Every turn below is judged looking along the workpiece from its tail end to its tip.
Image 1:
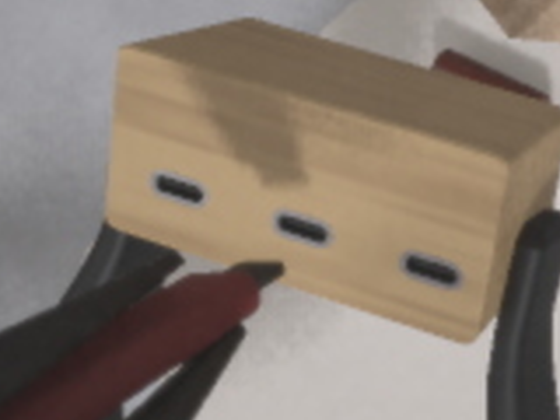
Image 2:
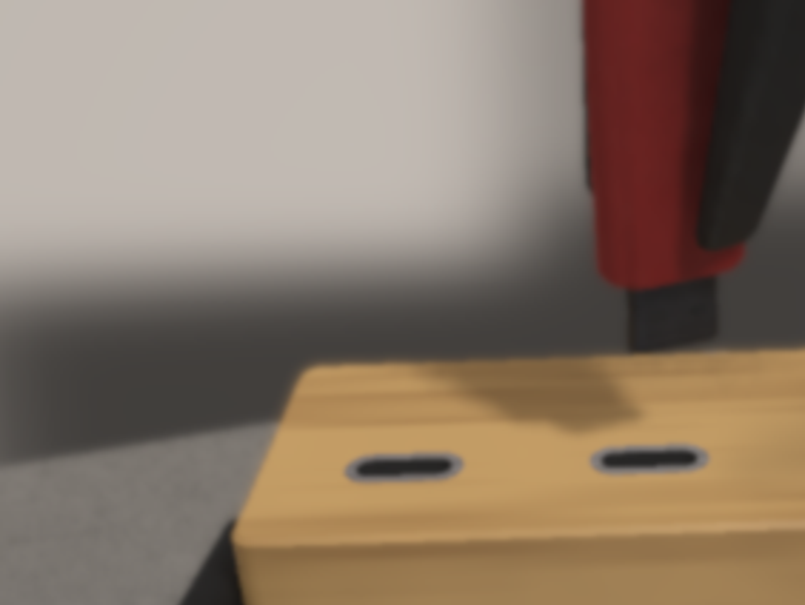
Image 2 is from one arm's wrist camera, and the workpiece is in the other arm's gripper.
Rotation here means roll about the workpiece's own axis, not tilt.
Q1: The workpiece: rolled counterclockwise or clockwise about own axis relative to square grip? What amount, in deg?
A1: 25.6 deg clockwise
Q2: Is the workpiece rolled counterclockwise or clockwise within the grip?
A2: clockwise
